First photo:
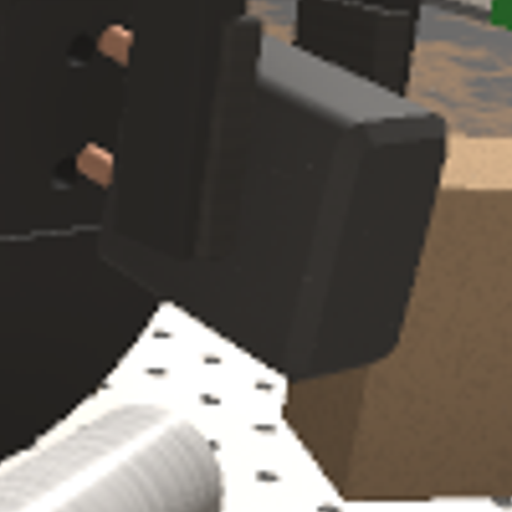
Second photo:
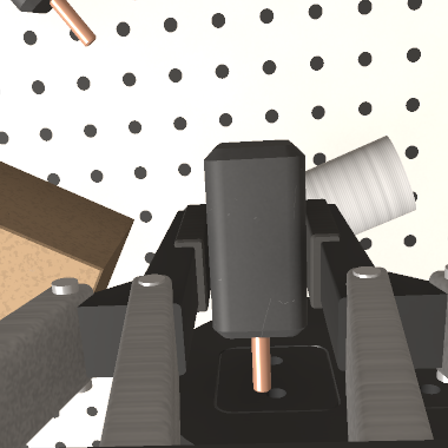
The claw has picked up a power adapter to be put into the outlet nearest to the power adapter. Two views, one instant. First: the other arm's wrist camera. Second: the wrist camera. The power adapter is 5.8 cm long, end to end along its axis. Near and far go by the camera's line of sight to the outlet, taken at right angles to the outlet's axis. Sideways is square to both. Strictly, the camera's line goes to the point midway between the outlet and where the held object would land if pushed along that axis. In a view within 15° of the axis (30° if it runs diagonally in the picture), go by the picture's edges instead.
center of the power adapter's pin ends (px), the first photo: (97, 99)
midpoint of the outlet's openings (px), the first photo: (73, 112)
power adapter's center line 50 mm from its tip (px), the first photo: (333, 230)
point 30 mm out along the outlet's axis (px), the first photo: (209, 169)
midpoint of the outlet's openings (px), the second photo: (274, 376)
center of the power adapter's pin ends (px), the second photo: (261, 375)
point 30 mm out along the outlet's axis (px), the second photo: (271, 266)
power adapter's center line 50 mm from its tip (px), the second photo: (254, 180)
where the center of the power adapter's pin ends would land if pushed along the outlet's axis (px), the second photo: (262, 380)
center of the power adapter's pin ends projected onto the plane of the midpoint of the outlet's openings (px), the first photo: (92, 97)

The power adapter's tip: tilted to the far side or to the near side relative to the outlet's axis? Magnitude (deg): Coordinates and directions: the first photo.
near side, 2°

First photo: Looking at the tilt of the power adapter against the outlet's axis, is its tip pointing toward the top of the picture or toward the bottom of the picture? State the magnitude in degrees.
up, 5°

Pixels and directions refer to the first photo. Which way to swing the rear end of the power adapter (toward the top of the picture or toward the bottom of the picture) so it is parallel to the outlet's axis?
up

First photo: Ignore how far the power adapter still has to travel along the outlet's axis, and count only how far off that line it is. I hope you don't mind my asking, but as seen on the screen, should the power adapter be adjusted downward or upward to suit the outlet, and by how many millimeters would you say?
Downward, 3 mm

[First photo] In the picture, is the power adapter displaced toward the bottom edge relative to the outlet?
No

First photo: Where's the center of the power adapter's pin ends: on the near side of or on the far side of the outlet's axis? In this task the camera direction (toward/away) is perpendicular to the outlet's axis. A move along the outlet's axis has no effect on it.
far side

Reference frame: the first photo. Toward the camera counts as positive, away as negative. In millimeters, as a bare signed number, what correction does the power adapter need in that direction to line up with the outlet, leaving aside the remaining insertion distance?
2

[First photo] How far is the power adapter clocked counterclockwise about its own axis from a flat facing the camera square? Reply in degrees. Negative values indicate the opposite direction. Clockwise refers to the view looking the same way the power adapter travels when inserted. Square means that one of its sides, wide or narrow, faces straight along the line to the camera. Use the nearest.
25

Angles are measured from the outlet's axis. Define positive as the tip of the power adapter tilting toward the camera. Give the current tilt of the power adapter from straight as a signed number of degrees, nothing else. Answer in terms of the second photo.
5

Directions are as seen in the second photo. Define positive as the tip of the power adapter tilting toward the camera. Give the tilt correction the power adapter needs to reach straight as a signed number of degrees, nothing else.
-5
